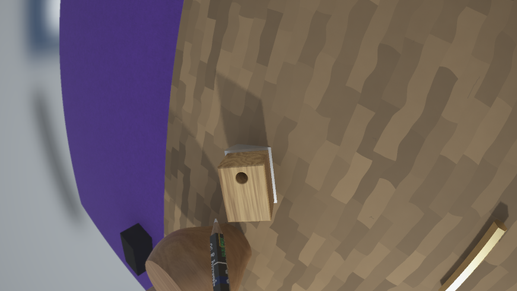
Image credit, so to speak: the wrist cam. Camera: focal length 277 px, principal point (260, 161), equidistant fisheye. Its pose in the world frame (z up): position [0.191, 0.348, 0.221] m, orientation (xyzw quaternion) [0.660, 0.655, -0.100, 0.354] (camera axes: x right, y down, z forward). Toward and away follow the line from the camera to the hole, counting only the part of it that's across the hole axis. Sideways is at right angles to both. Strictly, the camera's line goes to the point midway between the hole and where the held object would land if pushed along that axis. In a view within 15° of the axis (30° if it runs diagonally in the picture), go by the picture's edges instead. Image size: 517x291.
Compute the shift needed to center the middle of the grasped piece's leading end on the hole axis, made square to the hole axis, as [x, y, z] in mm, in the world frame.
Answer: [-0.2, 4.9, -2.9]

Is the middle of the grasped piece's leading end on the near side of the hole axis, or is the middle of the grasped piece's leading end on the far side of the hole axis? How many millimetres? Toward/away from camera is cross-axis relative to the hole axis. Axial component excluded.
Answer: far side, 3 mm

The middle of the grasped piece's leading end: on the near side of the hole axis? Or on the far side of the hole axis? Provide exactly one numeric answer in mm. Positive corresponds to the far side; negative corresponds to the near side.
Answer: 3

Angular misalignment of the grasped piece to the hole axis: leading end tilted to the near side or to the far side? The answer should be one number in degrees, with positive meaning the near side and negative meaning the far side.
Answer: 3

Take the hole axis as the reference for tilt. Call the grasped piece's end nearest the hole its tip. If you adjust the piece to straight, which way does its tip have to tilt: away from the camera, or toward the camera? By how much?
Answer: Away from the camera, 3 degrees

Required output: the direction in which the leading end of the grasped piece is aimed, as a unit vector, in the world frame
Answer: [-0.23, -0.70, -0.68]

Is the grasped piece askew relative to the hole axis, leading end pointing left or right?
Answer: left

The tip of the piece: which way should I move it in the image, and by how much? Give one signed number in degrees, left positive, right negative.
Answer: -20°

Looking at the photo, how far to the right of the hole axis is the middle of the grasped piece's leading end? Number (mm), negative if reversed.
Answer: -5
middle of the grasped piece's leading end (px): (215, 219)
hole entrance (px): (241, 178)
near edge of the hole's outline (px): (244, 173)
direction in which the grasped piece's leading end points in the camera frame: [-0.18, -0.52, 0.84]
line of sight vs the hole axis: 26°
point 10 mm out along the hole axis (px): (239, 182)
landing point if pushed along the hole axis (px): (235, 178)
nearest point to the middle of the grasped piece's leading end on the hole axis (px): (223, 218)
